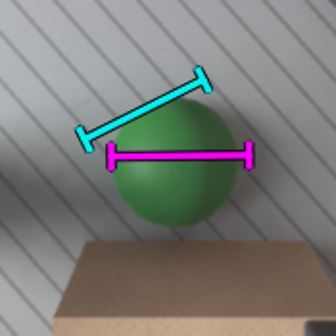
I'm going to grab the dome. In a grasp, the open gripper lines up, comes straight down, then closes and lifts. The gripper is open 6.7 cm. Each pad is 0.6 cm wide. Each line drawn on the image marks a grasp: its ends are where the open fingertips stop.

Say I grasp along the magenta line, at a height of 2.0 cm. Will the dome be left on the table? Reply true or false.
true
